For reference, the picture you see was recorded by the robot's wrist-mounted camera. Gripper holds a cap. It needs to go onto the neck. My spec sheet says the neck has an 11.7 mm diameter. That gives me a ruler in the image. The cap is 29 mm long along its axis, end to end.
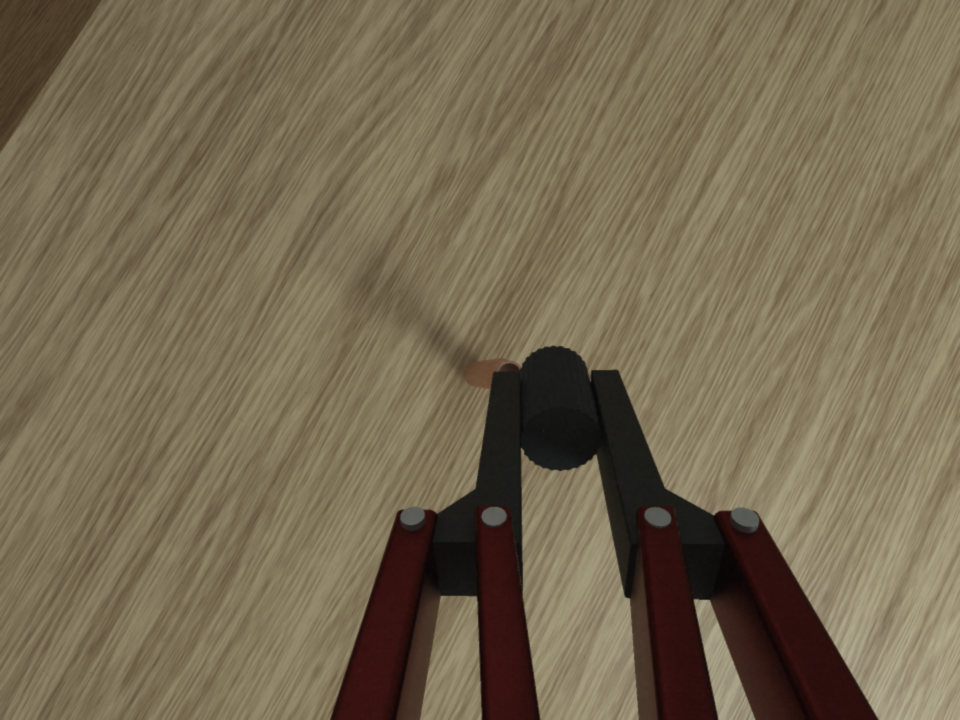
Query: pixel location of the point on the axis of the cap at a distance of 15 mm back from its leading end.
[556, 405]

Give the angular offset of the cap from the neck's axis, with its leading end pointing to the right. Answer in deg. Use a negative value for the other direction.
10

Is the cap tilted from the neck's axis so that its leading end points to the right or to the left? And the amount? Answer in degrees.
10° right

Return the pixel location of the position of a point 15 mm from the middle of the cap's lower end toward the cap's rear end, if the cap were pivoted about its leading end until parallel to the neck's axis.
[569, 375]

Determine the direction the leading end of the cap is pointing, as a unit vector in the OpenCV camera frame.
[0.06, -0.51, 0.86]

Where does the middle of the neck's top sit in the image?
[509, 374]

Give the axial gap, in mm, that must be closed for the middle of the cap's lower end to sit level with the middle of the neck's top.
Unclear when looking along the axis: probably 55 to 78 mm. A look from the side would help.

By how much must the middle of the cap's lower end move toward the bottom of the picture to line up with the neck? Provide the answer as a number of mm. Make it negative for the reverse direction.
0.1

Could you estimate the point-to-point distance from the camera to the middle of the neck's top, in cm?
22.5 cm

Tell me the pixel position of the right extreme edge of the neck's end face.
[523, 374]

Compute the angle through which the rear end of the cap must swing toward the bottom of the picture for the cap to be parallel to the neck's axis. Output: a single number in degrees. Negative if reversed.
-32

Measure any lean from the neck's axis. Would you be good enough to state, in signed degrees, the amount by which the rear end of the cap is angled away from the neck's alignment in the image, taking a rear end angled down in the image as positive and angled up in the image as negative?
+32°

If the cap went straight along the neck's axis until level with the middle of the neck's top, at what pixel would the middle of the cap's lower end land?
[506, 374]

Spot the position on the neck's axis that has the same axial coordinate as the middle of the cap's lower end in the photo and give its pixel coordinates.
[557, 375]
